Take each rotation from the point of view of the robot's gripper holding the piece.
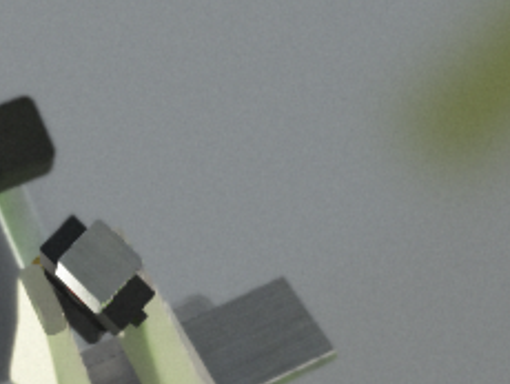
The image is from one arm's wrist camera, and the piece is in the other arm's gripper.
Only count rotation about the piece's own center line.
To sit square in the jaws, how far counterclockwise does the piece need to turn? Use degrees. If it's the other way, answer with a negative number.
21
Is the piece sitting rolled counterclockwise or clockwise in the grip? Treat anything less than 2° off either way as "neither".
Clockwise
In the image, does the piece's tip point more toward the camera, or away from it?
Toward
